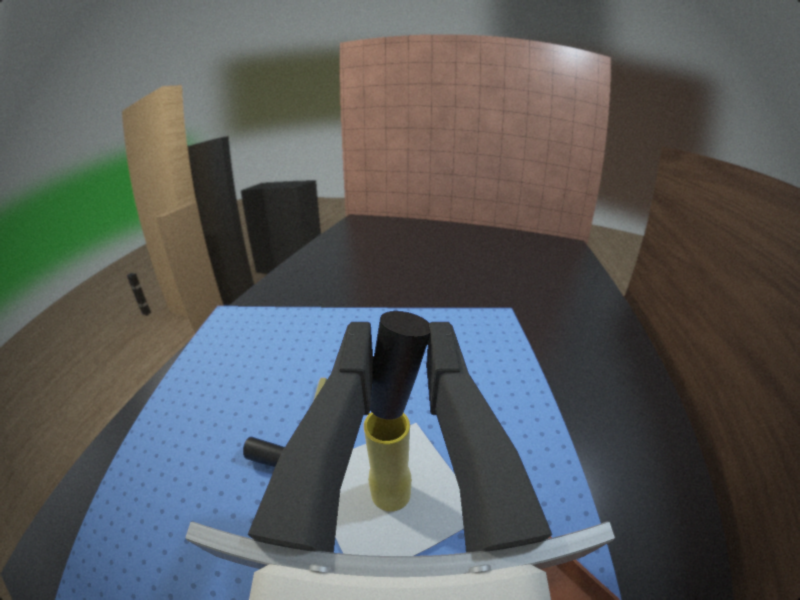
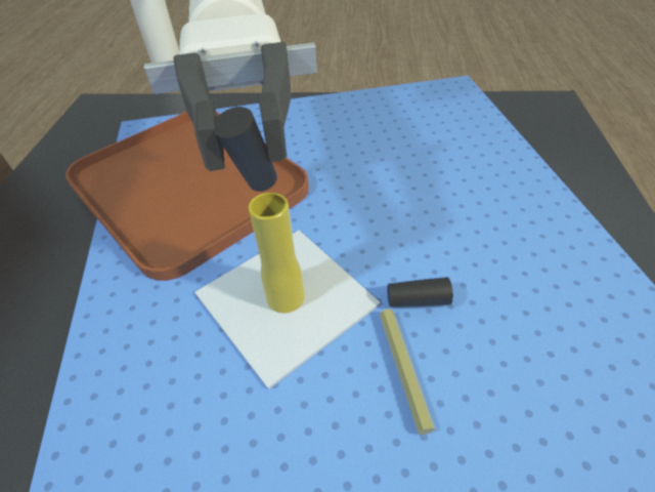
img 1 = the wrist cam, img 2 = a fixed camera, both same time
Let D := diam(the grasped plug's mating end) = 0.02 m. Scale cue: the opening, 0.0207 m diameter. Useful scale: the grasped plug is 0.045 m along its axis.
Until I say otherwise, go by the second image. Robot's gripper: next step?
Swing the grasped plug's top 12° right and 9° farther from the camera, pivoting on its leading end. Move the grasped plug 2 mm closer to the camera. Then push it straight in.

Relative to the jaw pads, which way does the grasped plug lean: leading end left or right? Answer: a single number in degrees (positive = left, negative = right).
-11
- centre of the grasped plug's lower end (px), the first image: [386, 406]
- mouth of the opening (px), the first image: [386, 424]
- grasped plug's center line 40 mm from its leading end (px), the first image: [403, 333]
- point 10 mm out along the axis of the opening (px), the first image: [386, 413]
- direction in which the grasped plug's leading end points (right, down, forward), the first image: [-0.20, 0.91, 0.37]
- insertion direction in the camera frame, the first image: [0.00, 0.85, 0.53]
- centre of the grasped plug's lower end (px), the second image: [262, 179]
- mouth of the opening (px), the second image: [268, 205]
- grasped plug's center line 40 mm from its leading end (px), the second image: [236, 129]
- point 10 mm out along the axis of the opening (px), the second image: [265, 192]
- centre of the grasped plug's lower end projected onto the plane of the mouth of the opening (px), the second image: [267, 202]
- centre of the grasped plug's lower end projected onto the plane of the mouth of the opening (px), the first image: [387, 427]
